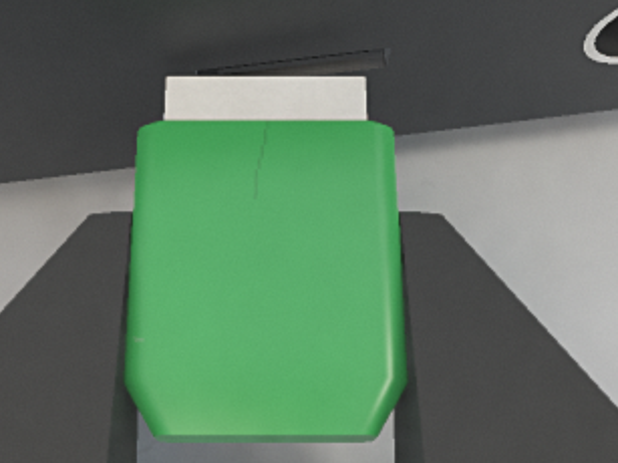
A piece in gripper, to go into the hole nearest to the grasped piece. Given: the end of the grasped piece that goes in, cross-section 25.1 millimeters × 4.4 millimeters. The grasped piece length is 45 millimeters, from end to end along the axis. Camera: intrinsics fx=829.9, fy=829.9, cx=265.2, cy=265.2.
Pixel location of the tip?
(265, 84)

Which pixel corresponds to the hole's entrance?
(293, 68)

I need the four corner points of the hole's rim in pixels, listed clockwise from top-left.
(196, 70), (391, 47), (386, 66), (199, 88)

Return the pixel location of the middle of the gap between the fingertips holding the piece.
(265, 221)

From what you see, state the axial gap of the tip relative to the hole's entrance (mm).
3 mm

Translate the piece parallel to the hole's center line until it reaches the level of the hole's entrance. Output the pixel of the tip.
(262, 60)

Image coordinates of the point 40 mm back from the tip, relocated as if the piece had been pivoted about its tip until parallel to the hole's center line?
(309, 394)

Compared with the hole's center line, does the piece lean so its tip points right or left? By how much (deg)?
Right, 7°

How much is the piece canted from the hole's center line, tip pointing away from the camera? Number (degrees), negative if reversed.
3

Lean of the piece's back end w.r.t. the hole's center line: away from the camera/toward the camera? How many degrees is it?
Toward, 3°

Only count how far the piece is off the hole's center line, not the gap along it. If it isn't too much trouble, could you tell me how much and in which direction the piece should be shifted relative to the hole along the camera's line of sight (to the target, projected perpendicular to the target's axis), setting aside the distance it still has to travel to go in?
3 mm away from the camera

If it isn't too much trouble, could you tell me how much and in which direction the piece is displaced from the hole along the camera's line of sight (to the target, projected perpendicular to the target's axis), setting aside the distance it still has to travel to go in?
3 mm toward the camera
